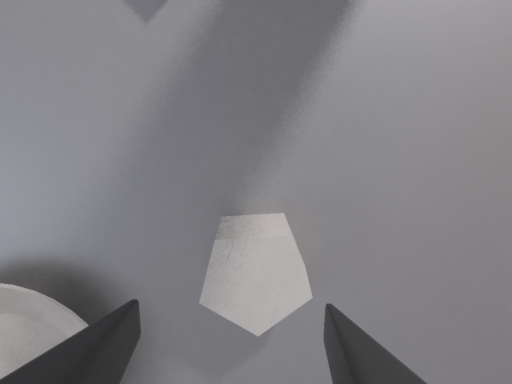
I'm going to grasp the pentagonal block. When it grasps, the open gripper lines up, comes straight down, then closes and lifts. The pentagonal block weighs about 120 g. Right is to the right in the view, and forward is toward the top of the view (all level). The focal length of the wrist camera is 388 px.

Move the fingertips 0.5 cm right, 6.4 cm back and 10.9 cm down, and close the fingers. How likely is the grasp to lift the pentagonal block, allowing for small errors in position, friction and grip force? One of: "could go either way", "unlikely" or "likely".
unlikely

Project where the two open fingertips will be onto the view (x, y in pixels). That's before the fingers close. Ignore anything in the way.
(203, 309) and (303, 311)

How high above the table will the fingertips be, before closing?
1.8 cm
